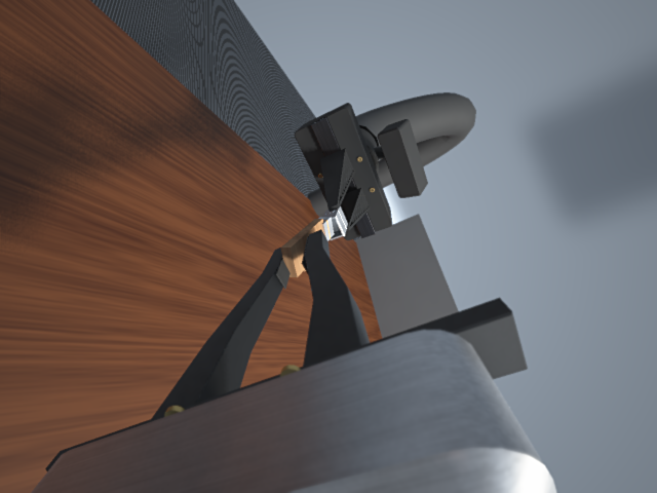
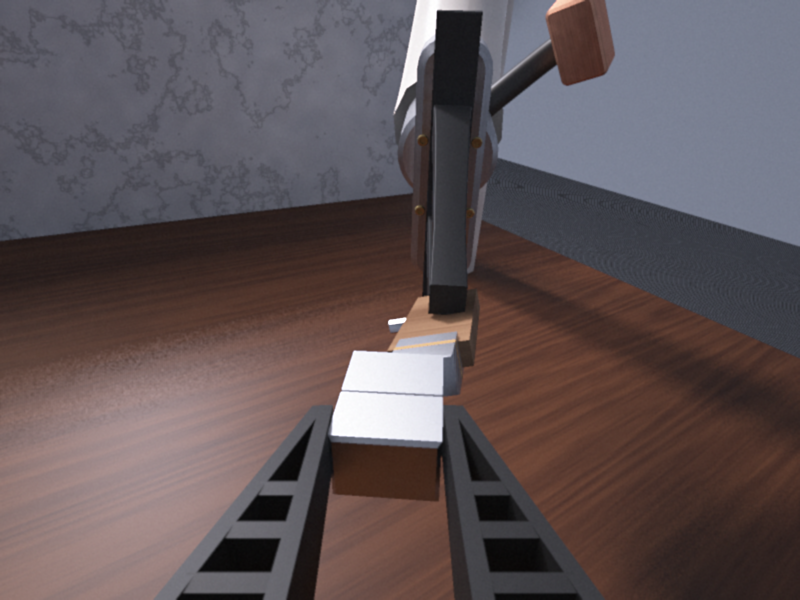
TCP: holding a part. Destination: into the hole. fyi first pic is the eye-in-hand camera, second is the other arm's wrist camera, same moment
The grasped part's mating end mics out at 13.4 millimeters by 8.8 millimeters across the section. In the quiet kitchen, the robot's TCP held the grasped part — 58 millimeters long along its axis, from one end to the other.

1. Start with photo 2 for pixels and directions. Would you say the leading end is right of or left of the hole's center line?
right

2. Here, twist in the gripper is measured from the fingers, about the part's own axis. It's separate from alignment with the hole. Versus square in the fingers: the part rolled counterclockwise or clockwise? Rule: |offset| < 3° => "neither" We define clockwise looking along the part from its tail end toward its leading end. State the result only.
clockwise

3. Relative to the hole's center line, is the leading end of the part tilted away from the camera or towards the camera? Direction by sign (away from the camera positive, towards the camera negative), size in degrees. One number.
-10.2

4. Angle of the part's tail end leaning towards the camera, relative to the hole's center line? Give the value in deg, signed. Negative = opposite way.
-10.2

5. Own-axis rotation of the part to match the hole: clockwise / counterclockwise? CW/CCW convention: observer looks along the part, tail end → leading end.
counterclockwise

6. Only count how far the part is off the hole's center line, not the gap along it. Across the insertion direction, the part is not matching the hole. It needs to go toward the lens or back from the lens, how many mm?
Toward the lens, 1.5 mm.

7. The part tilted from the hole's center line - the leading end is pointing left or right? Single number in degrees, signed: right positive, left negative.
-6.7

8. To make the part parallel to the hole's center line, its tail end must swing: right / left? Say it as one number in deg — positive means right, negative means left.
-6.7
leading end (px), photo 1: [327, 225]
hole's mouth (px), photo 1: [332, 228]
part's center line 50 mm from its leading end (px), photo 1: [295, 256]
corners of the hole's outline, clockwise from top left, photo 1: [323, 222], [334, 218], [342, 234], [330, 238]
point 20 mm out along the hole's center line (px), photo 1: [328, 240]
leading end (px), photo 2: [422, 379]
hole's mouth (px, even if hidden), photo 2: [398, 378]
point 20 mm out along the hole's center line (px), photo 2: [406, 327]
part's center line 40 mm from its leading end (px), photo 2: [443, 319]
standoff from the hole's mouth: 2.8 mm
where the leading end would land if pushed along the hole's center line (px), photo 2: [422, 387]
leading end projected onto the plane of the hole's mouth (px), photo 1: [327, 224]
